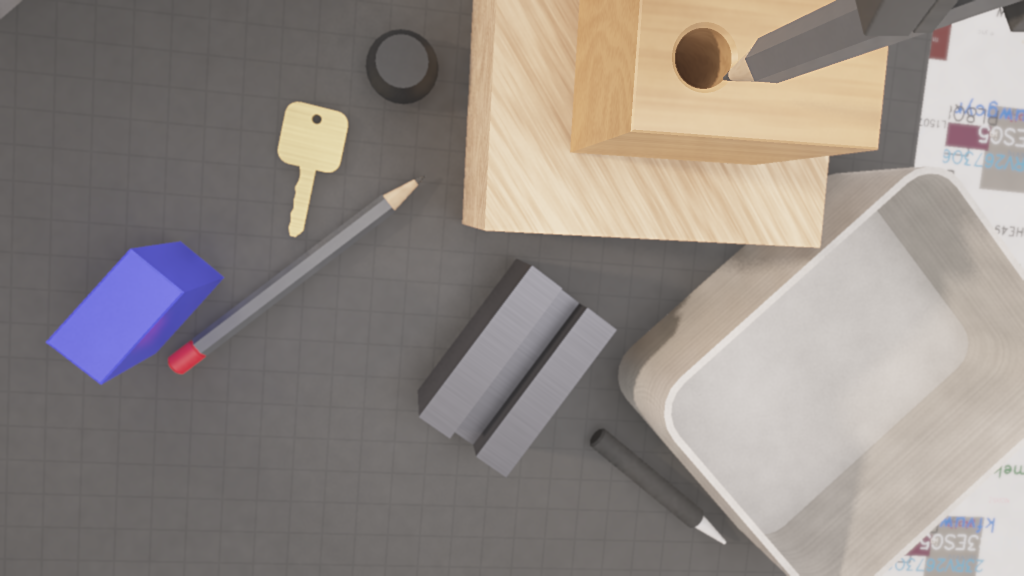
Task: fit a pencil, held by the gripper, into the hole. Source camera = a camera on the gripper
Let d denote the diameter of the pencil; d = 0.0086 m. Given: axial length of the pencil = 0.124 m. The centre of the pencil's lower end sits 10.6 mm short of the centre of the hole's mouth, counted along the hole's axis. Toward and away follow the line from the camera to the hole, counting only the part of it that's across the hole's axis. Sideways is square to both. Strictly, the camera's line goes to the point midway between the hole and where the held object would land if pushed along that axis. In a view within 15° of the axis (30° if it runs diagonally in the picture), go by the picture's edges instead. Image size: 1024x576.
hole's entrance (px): [705, 57]
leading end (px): [724, 78]
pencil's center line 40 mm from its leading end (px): [838, 32]
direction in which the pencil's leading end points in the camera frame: [-0.14, -0.11, 0.98]
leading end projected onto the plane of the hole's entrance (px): [704, 86]
